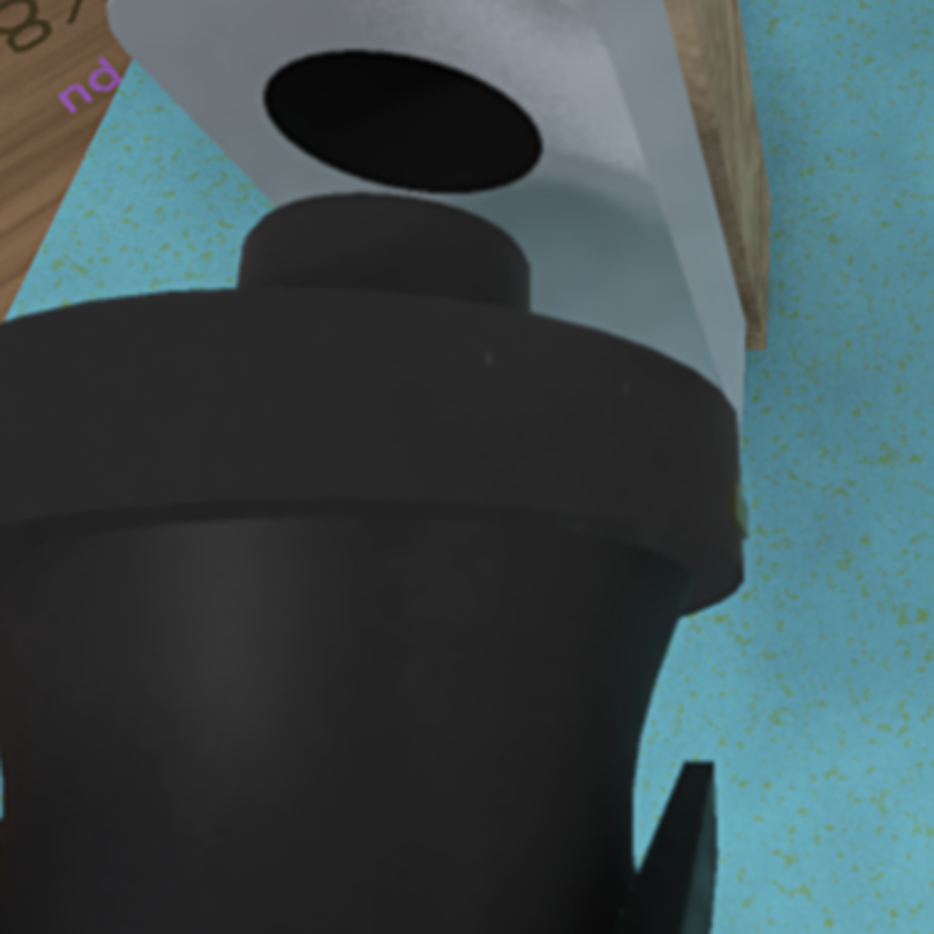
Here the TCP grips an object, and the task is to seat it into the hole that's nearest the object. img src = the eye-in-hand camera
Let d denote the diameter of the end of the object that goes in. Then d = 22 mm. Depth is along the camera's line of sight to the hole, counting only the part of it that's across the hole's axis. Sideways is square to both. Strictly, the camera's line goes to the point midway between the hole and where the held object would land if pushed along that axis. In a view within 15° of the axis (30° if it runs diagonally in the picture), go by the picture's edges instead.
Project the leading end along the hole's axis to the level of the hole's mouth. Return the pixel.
[413, 133]
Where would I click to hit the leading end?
[393, 255]
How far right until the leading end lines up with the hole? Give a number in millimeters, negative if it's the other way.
0
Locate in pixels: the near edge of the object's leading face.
[403, 195]
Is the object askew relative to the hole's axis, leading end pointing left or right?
left
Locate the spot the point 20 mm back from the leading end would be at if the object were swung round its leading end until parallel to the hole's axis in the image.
[355, 488]
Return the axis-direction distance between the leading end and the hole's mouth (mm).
12
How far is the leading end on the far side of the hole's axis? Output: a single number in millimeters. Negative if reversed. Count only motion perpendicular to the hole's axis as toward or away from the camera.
0
